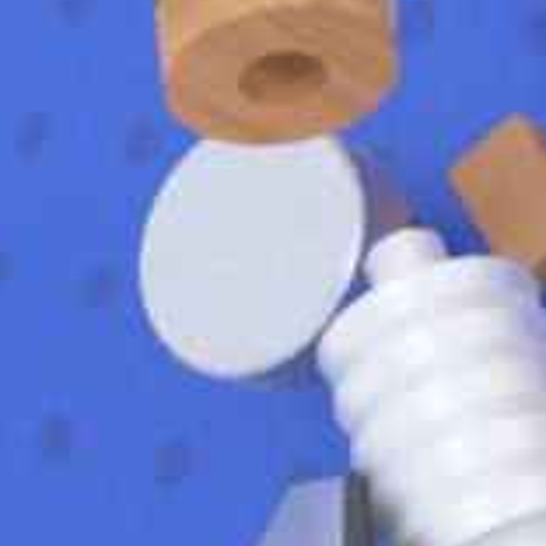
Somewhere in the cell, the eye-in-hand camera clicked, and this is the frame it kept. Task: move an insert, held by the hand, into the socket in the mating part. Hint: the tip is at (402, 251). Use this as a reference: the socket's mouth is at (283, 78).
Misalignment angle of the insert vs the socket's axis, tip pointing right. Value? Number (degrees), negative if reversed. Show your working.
Tip at (402, 251)
20 mm back along its center line: (473, 445)
If it were straight, that would be at (441, 453)
The difference has a component of 33.6 px right
At about 11.92 px/mm, that's 33.6 / 11.92 = 2.8 mm
Its back end leans asin(2.8 / 20) = 8° that way, so its tip points left
Final answer: -8

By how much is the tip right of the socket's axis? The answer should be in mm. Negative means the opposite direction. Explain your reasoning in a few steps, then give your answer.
Tip at (402, 251), socket at (283, 78)
Gap along the axis ≈ 18.2 mm
Pushed straight in, it lands at (371, 90)
Its miss has a component of 84.3 px right
Scale that way ≈ 10.6 px/mm
Offset = 84.3 / 10.6 = 8.0 mm
Final answer: 8.0

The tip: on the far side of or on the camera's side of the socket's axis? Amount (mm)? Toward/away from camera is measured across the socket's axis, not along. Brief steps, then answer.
Tip at (402, 251), socket at (283, 78)
Gap along the axis ≈ 18.2 mm
Pushed straight in, it lands at (371, 90)
Its miss has a component of 27.9 px away from the camera
Scale that way ≈ 6.14 px/mm
Offset = 27.9 / 6.14 = 4.5 mm
Final answer: Far side, 4.5 mm

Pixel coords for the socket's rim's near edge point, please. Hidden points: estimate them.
(278, 52)

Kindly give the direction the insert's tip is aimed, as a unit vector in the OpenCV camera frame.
[-0.36, -0.72, 0.59]

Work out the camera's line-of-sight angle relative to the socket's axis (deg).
54°

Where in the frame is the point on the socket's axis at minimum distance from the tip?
(309, 242)
